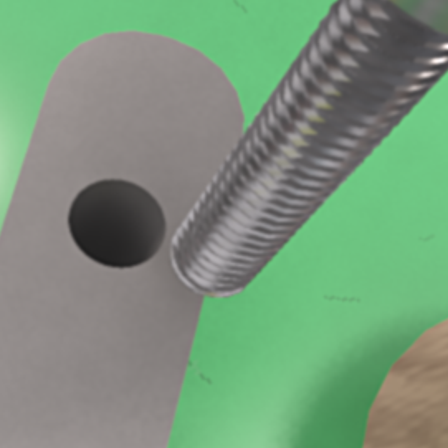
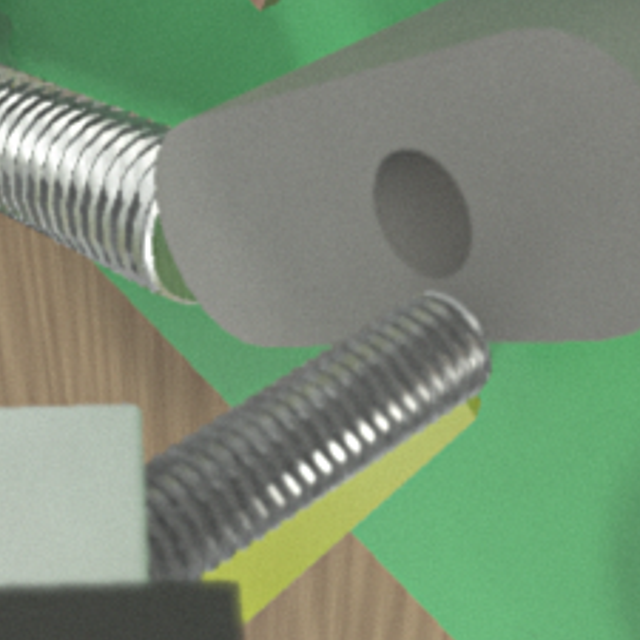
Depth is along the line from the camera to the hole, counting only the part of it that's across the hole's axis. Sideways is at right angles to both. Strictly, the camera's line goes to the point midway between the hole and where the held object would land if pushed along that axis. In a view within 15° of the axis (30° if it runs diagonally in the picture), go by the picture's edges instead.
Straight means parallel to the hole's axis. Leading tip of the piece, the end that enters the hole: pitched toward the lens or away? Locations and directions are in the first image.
Toward the lens

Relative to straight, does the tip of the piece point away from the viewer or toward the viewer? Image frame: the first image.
toward

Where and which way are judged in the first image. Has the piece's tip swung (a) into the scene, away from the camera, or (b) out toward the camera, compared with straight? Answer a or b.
b

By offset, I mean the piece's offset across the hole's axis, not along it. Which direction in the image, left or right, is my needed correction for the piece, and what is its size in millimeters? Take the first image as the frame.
Left, 11 mm
